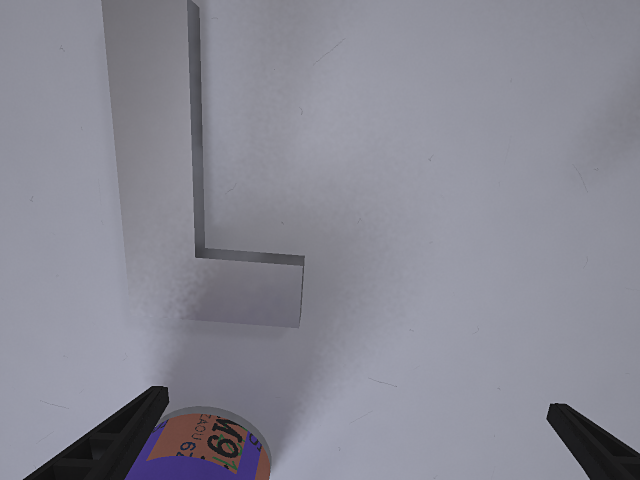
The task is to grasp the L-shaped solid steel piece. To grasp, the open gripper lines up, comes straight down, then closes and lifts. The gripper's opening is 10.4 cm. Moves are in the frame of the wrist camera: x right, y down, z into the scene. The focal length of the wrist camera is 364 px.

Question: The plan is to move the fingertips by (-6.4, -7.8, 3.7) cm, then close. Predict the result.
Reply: It's held firmly, and lifts cleanly.

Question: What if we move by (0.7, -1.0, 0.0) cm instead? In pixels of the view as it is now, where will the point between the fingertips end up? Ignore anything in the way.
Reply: (383, 367)

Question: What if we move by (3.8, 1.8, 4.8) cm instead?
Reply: (437, 394)

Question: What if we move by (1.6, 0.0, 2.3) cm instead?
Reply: (397, 372)

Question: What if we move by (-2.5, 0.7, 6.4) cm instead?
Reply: (285, 354)

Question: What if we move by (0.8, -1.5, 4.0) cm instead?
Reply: (366, 316)

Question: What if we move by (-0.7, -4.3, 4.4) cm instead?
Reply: (328, 244)
